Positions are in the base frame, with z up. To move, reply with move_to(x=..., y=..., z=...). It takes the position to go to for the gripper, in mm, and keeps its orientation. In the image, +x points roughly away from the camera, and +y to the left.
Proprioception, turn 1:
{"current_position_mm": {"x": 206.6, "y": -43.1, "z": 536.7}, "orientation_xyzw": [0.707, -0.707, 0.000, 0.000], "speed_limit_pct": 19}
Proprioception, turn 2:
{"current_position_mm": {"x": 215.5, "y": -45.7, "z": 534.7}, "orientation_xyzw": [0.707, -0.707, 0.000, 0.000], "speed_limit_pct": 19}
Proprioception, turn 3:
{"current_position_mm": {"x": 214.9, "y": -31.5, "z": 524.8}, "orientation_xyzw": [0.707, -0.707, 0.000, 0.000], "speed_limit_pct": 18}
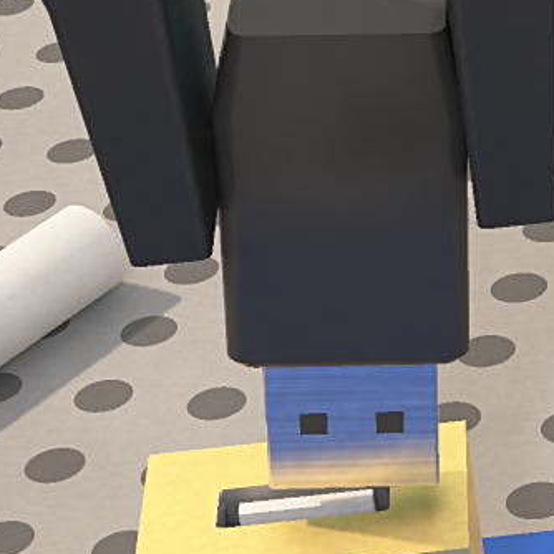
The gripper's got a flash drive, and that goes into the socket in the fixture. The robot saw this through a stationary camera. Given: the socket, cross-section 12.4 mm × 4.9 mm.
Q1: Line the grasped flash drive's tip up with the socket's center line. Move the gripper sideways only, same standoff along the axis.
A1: move_to(x=214.9, y=-27.6, z=524.8)
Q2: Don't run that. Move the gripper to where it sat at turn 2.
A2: move_to(x=215.5, y=-45.7, z=534.7)
